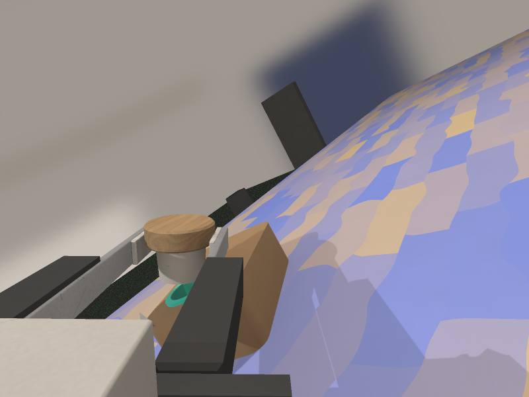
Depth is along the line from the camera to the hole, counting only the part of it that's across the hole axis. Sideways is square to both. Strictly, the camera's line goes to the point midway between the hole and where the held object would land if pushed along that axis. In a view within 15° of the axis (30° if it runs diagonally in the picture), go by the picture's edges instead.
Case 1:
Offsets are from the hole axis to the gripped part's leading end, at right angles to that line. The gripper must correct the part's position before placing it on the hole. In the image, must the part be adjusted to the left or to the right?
To the right

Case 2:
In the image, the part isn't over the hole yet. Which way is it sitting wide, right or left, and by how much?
Left, 1.3 mm

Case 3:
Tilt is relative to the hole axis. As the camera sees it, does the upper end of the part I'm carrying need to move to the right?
No

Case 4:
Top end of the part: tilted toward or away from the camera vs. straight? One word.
toward

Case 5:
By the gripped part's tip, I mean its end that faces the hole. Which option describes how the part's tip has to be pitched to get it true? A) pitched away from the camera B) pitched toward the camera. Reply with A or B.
B
